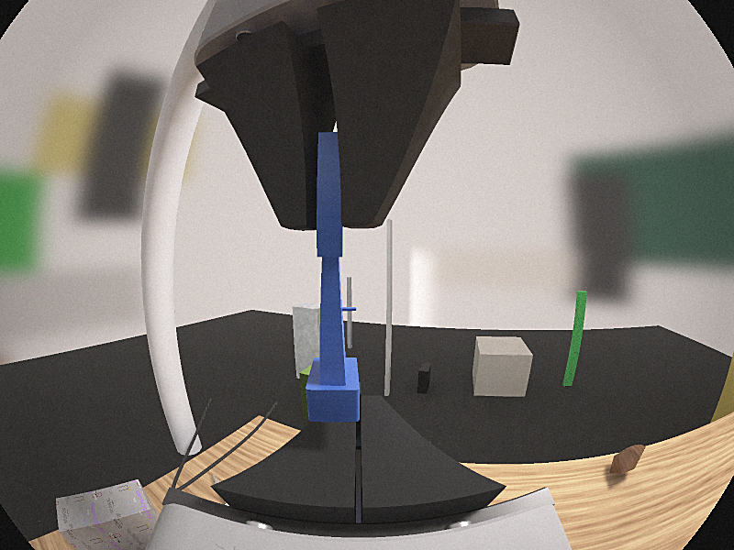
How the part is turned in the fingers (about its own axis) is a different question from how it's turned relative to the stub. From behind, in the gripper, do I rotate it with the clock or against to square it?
with
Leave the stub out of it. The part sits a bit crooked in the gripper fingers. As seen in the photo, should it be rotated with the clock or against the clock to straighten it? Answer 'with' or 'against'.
with
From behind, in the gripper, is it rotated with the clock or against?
against
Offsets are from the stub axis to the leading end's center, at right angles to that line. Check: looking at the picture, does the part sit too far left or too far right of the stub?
Too far left
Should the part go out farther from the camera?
Yes
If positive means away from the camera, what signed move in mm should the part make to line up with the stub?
+7.8 mm
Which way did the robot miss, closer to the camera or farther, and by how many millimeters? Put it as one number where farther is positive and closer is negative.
-7.8 mm
